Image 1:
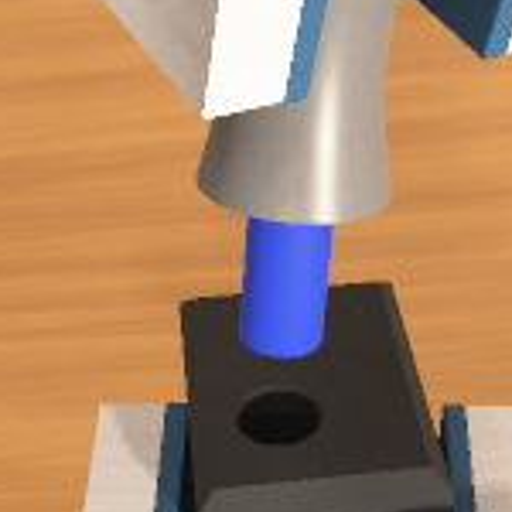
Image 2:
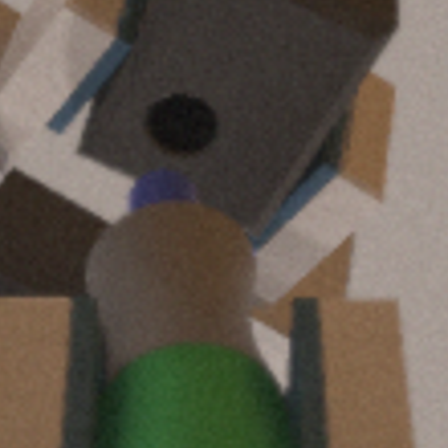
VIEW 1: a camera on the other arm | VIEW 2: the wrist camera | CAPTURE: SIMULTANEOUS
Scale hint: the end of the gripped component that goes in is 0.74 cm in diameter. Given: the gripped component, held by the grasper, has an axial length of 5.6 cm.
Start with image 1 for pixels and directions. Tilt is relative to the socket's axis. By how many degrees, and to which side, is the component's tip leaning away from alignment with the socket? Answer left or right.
6.4 degrees, left

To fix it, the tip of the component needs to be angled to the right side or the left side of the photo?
It needs to be angled to the right side.

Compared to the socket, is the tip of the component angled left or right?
Left.

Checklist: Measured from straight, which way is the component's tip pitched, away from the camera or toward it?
The tip is pitched 10.8° toward the camera.

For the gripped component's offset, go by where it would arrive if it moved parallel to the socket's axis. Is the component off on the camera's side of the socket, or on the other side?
the camera's side

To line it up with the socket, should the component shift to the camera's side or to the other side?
the other side
